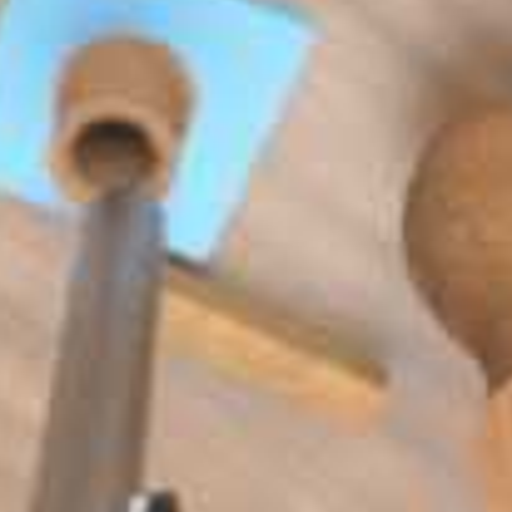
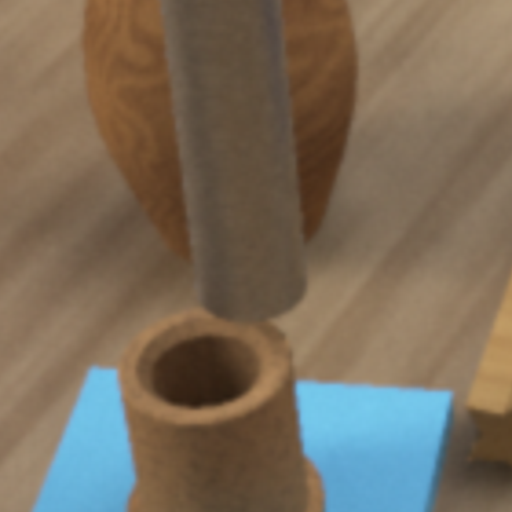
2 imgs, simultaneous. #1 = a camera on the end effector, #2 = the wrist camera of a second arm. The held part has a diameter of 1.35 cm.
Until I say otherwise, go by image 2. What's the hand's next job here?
Move the held part 0.7 cm left and 0.3 cm closer to the camera. Then push it straight in.
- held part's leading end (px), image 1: (124, 223)
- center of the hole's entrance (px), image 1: (112, 161)
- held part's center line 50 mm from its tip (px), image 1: (99, 406)
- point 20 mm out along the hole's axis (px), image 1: (101, 217)
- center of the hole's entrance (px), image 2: (204, 362)
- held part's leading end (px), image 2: (252, 288)
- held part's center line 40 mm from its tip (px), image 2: (222, 12)
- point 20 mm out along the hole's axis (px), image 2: (185, 234)
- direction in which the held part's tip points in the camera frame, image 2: [0.05, 0.81, 0.58]
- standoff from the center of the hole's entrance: 0.8 cm
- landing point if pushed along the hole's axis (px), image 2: (259, 338)
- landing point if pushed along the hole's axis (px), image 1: (128, 200)
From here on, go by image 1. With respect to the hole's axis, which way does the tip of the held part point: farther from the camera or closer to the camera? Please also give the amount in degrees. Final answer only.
closer, 1°
